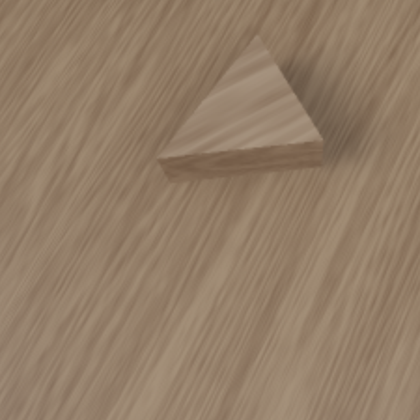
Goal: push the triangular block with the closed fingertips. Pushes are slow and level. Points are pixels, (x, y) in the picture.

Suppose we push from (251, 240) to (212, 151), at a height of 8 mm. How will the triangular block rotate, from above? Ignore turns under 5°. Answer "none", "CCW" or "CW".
CW
